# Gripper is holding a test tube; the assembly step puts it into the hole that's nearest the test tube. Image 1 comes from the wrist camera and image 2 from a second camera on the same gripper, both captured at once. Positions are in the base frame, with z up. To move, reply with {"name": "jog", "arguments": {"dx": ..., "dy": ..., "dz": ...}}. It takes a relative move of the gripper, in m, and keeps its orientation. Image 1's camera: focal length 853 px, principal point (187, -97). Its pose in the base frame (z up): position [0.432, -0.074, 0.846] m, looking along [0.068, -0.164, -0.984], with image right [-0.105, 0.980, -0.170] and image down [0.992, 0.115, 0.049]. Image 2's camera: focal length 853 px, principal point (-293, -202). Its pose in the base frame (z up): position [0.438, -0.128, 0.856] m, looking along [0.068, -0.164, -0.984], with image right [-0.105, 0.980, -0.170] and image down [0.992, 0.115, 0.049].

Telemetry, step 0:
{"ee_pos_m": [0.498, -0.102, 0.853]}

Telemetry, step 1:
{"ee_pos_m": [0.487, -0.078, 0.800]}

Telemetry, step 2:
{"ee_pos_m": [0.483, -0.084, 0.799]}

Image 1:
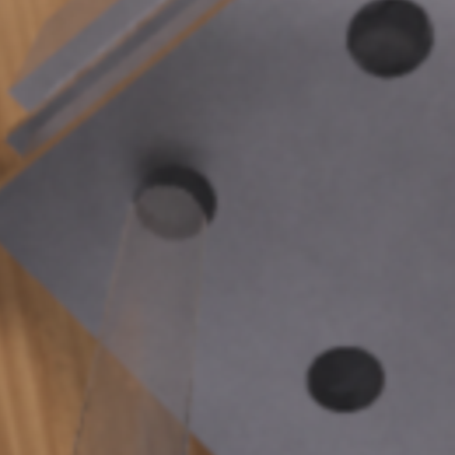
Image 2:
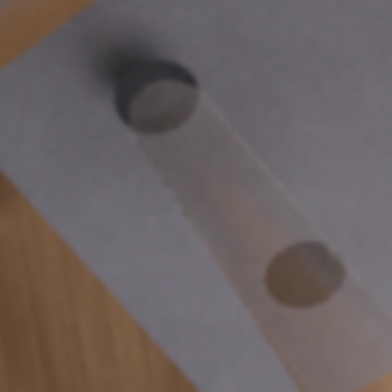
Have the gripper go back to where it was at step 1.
{"name": "jog", "arguments": {"dx": 0.004, "dy": 0.006, "dz": 0.001}}
